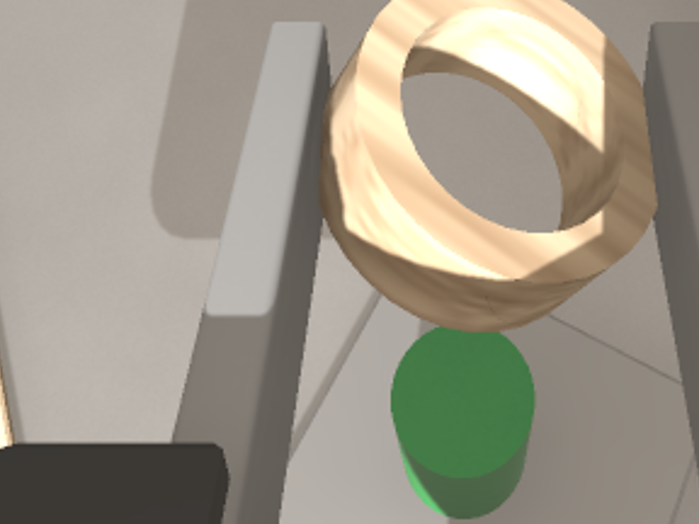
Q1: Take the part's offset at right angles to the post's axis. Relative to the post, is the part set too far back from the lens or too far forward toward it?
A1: Too far back from the lens, 15.3 mm.

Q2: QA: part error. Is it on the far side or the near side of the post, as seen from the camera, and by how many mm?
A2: Far side, 15.3 mm

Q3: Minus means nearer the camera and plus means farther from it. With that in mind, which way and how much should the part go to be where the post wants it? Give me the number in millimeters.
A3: -15.3 mm

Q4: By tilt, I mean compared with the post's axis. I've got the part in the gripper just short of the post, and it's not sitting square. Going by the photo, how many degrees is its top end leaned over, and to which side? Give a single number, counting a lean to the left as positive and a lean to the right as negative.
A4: -24°

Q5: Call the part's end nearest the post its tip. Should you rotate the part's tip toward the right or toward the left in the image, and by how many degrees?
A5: Toward the right, 24°

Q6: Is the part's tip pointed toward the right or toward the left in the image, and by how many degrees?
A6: Toward the left, 24°

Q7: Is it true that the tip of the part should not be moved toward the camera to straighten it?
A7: Yes
